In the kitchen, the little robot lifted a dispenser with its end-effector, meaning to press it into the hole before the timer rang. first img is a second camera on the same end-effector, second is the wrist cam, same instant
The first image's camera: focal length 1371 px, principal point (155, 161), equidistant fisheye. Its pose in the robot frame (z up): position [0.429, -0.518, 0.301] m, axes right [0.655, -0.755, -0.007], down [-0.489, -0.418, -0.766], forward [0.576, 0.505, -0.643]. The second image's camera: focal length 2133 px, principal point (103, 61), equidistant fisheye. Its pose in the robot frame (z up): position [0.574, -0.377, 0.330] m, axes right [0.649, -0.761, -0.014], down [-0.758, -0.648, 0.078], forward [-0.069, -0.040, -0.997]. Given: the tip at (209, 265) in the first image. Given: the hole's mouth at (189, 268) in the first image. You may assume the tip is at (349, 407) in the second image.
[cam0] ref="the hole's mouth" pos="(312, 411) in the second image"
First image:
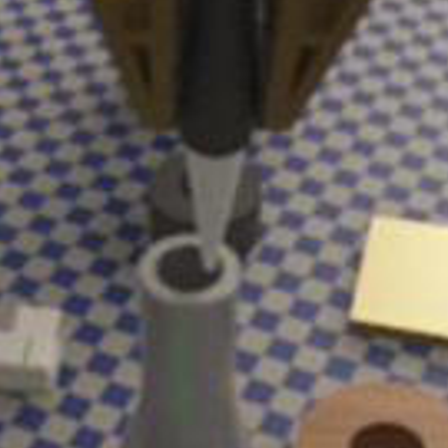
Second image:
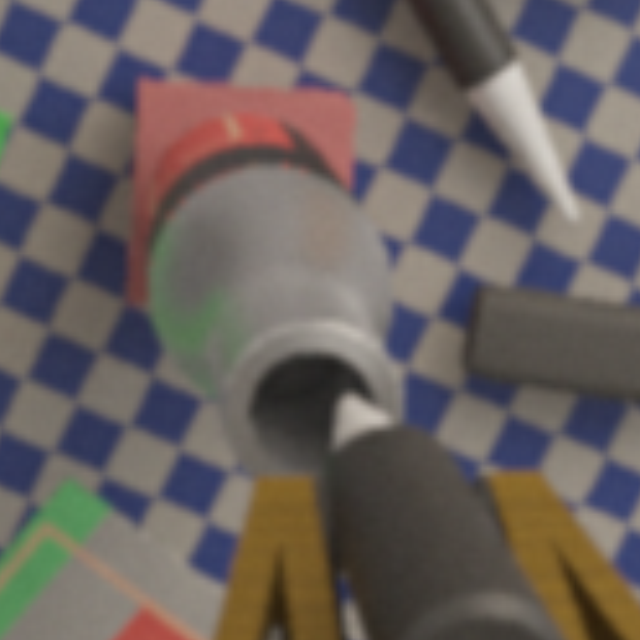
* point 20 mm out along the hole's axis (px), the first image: (190, 173)
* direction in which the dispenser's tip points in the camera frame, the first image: [-0.01, 0.77, 0.64]
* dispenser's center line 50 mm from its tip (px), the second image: (434, 587)
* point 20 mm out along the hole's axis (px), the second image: (333, 471)
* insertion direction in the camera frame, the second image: [0.01, -0.08, 1.00]
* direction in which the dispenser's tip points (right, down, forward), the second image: [0.00, -0.08, 1.00]
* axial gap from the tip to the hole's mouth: 0.2 mm
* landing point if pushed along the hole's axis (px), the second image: (349, 407)
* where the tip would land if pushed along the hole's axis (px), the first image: (209, 266)
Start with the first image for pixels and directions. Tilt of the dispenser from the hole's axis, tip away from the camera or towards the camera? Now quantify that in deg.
0 degrees
